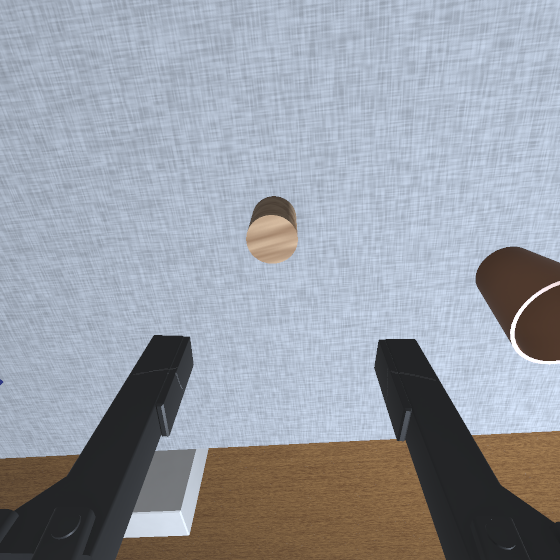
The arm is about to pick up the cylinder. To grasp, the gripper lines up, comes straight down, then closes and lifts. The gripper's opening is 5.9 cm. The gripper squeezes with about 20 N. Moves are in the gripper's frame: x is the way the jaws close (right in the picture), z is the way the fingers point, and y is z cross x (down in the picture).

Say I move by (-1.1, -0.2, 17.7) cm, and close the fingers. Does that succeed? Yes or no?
No
